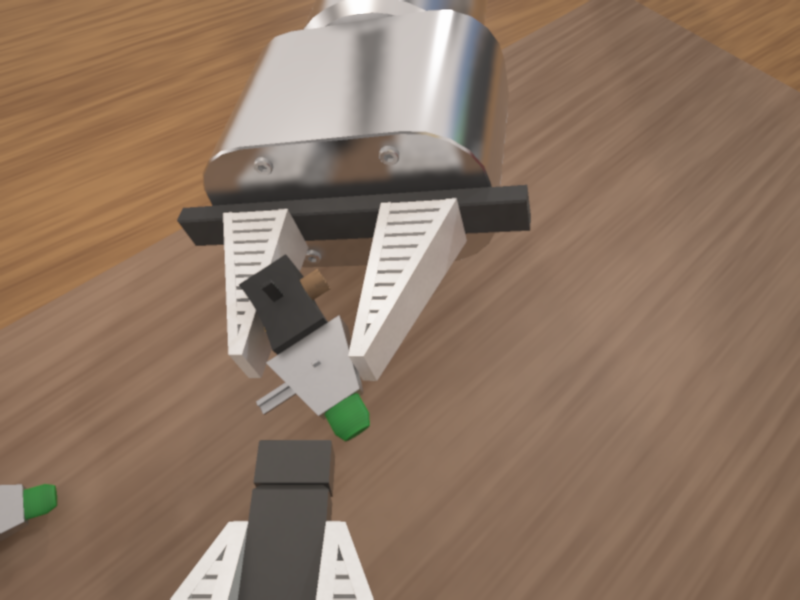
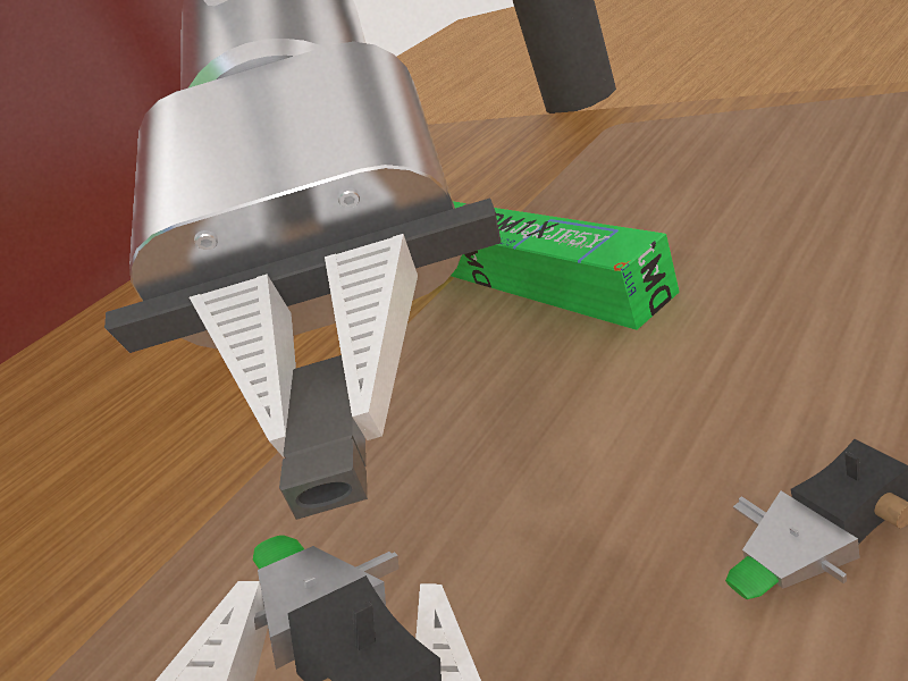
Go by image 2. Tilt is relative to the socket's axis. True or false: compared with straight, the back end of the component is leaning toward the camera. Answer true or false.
true

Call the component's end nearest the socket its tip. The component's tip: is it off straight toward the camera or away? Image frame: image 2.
Away, by 13°.

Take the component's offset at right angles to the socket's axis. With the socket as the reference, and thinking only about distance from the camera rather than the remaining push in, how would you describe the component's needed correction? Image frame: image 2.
Closer to the camera

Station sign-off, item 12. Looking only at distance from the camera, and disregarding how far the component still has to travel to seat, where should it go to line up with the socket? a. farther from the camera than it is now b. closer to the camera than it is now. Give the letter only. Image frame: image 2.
b

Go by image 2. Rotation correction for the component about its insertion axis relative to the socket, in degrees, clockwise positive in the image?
-16

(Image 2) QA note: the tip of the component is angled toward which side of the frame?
Left

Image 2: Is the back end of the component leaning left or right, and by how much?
Right, 27°

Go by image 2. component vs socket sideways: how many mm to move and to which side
9.0 mm, right

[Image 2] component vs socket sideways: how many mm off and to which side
9.0 mm, left

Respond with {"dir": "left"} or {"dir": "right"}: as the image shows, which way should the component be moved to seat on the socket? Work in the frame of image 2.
{"dir": "right"}
